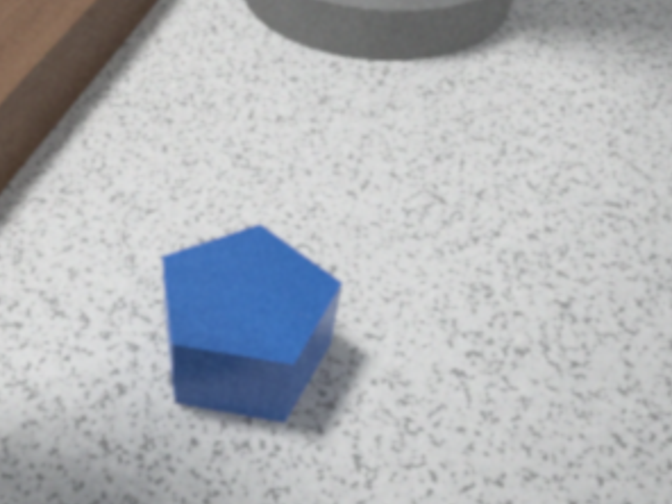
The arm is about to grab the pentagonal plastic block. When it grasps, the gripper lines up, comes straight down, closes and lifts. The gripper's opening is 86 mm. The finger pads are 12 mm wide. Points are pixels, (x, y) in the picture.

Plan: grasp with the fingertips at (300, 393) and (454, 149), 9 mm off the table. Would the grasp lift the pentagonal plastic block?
No.
